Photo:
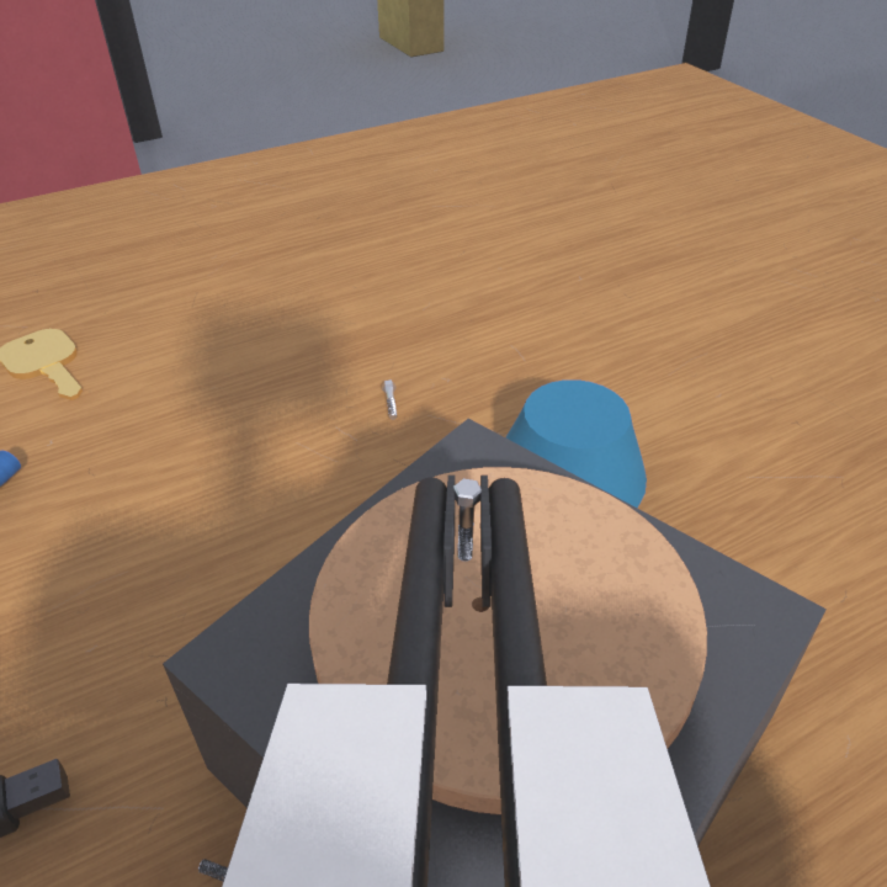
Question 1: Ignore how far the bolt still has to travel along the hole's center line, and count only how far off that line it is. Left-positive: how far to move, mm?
-3 mm
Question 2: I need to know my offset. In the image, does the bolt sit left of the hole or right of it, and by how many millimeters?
Left of it, 3 mm
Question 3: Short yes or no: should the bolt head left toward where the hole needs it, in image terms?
No
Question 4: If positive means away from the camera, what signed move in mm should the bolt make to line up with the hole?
-1 mm
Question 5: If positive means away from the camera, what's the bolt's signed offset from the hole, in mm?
+1 mm
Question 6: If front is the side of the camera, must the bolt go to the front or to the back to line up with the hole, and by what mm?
To the front, 1 mm.
